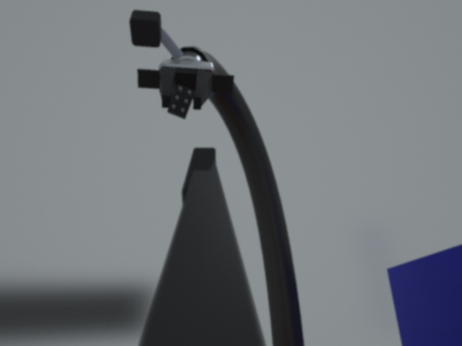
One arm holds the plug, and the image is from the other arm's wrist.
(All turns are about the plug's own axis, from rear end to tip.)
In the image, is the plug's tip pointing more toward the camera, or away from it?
Toward

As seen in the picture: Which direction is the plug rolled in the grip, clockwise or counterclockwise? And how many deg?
18.4 degrees clockwise

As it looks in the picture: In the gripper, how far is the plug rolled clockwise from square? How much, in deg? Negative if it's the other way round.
18.4

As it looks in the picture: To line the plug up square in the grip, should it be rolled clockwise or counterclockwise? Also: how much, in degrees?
18.4 degrees counterclockwise
